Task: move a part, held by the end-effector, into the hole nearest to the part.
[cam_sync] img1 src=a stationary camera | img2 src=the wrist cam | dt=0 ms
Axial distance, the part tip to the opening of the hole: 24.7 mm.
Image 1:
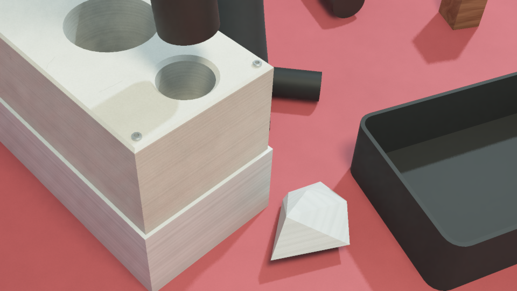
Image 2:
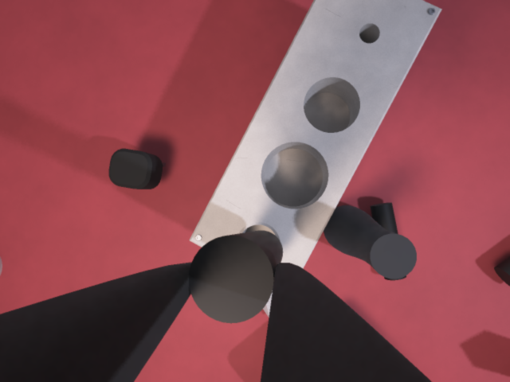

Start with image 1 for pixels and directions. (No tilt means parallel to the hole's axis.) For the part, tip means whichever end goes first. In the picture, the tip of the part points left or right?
right

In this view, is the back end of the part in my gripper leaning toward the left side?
Yes

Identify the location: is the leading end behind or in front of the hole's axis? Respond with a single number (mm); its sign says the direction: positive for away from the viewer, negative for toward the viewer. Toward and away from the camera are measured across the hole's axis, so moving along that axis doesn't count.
3.5

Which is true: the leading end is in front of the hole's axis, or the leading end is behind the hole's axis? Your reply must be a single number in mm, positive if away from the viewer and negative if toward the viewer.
3.5
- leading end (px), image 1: [188, 26]
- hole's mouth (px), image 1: [185, 76]
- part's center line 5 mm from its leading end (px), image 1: [186, 16]
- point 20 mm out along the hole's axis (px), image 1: [183, 40]
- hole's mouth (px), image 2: [258, 244]
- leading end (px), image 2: [261, 251]
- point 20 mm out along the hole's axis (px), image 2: [255, 249]
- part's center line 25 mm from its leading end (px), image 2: [257, 255]
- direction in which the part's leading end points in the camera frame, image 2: [0.11, 0.10, 0.99]
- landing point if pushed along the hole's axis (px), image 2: [263, 245]
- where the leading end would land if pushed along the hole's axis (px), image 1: [190, 71]
